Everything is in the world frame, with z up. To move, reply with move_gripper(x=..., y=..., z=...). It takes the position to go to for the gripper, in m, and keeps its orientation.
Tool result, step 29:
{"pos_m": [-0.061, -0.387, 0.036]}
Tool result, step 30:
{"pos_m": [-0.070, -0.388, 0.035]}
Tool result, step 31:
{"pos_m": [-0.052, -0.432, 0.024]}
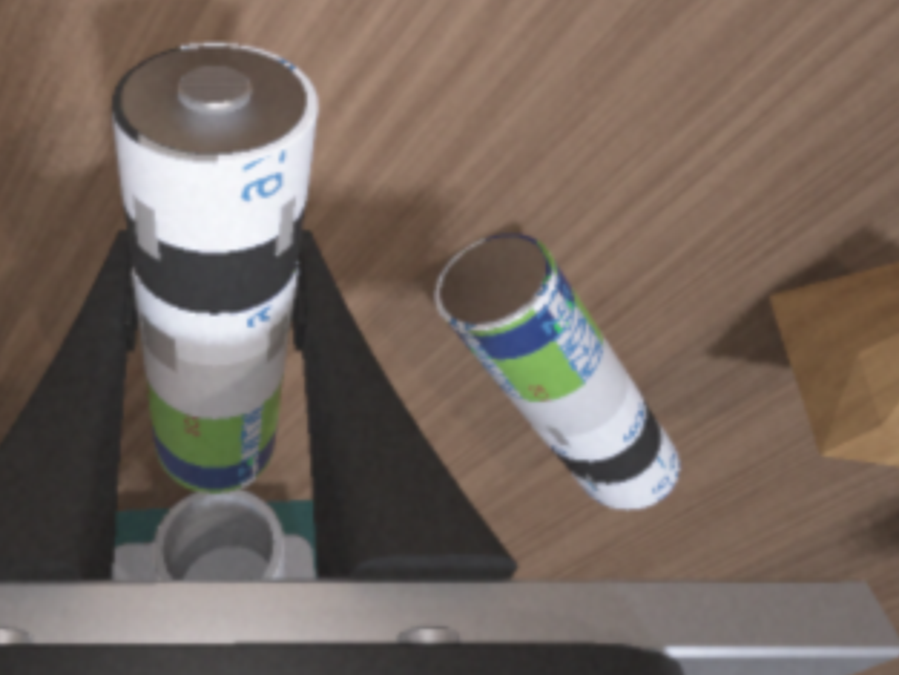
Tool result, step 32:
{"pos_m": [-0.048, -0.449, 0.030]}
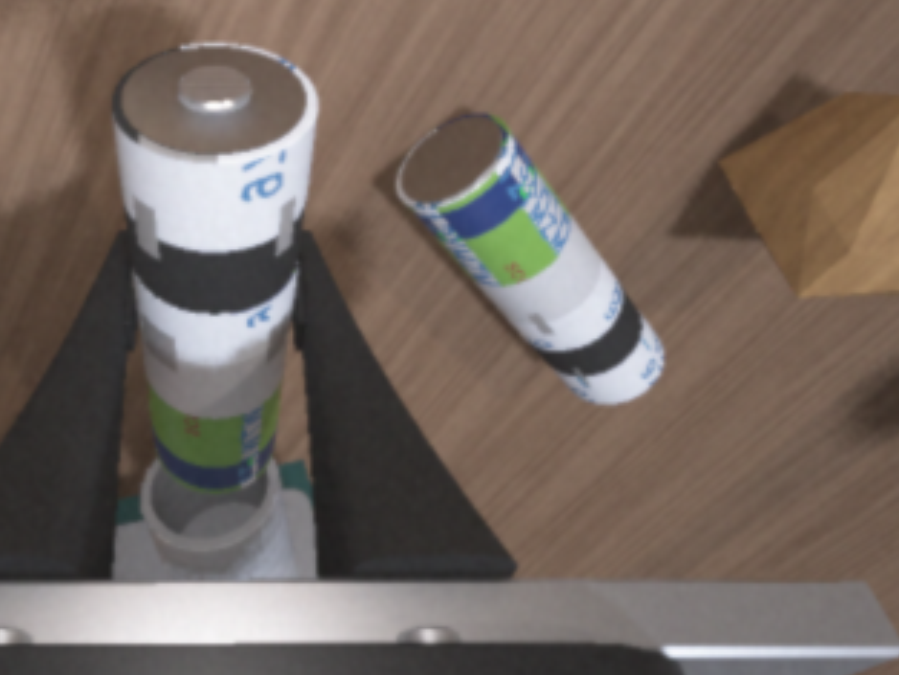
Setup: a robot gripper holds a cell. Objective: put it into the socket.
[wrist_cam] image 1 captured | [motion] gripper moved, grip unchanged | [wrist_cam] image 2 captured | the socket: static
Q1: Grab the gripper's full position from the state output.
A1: [-0.048, -0.449, 0.030]
